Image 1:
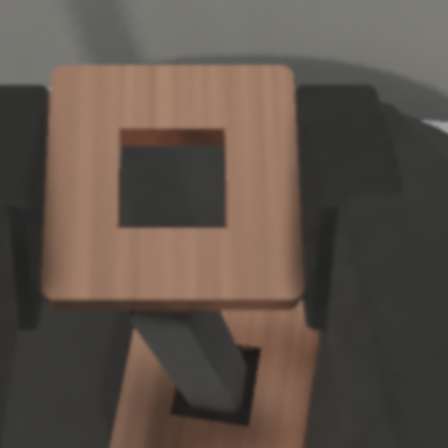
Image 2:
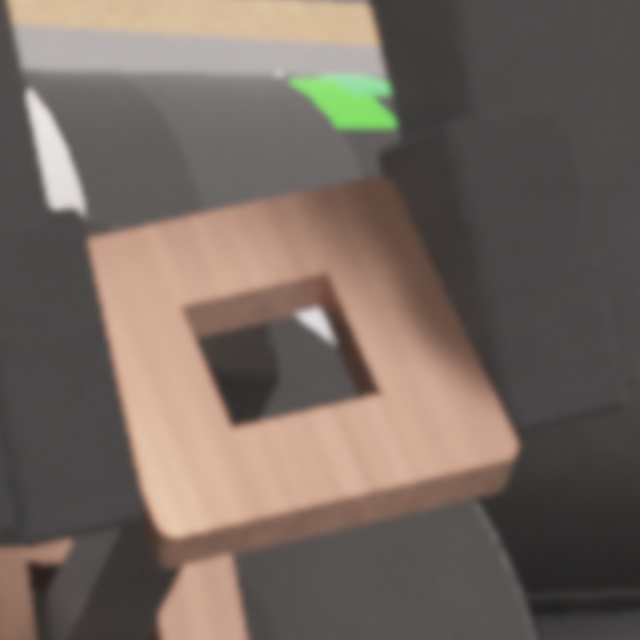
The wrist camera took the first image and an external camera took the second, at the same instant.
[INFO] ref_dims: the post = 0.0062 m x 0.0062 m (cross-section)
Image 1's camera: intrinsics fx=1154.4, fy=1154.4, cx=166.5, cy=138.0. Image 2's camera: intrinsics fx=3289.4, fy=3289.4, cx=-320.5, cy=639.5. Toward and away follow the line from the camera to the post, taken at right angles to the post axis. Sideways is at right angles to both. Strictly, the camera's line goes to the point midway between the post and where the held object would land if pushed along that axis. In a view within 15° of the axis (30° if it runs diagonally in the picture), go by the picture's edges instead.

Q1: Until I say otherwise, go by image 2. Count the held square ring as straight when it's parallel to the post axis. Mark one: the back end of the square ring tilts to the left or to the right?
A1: left

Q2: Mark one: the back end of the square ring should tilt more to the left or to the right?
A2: right

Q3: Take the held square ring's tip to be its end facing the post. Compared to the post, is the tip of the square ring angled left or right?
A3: Right.

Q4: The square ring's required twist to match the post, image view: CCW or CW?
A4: CW

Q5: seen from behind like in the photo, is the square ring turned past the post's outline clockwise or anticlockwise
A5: anticlockwise

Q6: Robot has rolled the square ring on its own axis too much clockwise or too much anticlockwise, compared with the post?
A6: anticlockwise

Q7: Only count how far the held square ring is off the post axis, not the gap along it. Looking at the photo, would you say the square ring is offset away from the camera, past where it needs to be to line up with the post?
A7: No

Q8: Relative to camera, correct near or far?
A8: Far

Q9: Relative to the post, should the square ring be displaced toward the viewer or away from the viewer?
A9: Away from the viewer

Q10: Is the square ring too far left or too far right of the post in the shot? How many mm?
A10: Right, 3.9 mm

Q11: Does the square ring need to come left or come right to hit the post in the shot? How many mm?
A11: Left, 3.9 mm

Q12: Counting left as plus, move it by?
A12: 3.9 mm

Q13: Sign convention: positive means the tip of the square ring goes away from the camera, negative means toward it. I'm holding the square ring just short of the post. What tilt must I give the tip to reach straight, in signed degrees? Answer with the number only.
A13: -6

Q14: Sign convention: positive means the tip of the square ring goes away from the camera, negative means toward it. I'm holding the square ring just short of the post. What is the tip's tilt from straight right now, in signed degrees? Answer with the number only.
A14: 6
